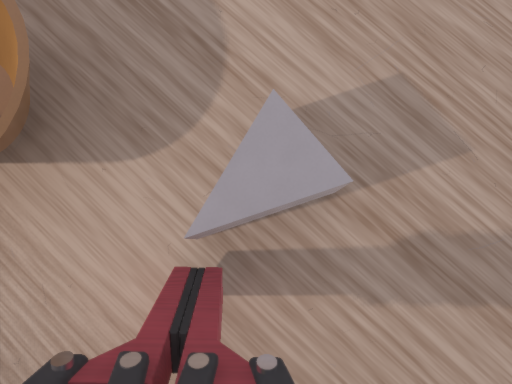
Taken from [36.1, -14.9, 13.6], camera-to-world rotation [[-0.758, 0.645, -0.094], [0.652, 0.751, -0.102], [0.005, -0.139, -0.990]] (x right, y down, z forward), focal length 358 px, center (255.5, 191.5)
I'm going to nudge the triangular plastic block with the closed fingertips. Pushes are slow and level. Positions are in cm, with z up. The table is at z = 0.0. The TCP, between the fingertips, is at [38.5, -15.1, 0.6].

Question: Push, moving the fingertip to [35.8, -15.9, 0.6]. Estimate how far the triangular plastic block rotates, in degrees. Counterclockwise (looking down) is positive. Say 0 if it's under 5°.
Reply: -19

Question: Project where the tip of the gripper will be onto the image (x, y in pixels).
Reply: [242, 217]

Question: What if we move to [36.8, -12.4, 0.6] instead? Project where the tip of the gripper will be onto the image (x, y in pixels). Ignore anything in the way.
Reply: [285, 309]

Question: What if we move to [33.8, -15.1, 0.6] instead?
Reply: [298, 198]

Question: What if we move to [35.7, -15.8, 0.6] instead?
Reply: [247, 216]

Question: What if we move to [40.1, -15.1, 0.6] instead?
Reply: [162, 315]

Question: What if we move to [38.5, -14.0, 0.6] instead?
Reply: [218, 308]
